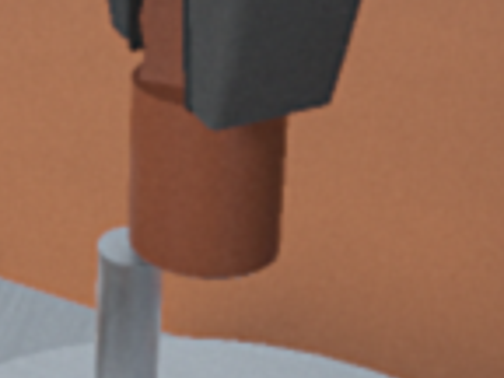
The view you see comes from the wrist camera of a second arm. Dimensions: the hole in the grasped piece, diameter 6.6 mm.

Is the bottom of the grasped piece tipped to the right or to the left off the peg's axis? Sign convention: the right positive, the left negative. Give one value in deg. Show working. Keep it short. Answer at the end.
Bottom at (203, 242)
10 mm back along its center line: (207, 141)
If it were straight, that would be at (209, 147)
The difference has a component of 2.3 px to the left
At about 11.48 px/mm, that's 2.3 / 11.48 = 0.2 mm
Its rear end leans asin(0.2 / 10) = 1° that way, so its bottom points to the right
Answer: 1

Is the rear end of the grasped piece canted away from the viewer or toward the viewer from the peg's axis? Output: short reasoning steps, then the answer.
If it were straight, the grasped piece would be seen about 56° from end-on
It's seen about 62° from end-on
Its rear end leans 62 - 56 = 6° away from the viewer, so its bottom points toward the viewer
Answer: Away

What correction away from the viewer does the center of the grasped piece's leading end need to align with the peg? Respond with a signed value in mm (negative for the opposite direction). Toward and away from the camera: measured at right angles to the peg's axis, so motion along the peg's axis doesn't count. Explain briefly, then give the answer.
Bottom at (203, 242), peg at (131, 246)
Gap along the axis ≈ 1.2 mm
Pushed straight on, it lands at (202, 253)
Its miss has a component of 0.5 px toward the viewer
Scale that way ≈ 6.26 px/mm
Offset = 0.5 / 6.26 = 0.1 mm
Answer: 0.1
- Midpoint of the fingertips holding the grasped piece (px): (213, 67)
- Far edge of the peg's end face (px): (133, 228)
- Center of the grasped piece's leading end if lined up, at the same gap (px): (132, 235)
